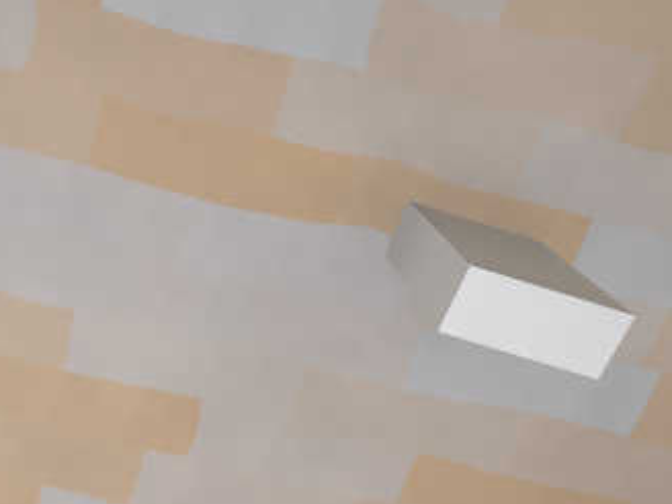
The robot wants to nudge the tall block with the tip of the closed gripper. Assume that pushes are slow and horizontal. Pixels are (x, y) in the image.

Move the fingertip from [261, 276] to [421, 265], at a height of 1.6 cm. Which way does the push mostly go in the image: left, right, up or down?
right

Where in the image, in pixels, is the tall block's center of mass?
[494, 281]

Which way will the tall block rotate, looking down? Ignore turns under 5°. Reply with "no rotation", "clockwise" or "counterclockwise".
no rotation
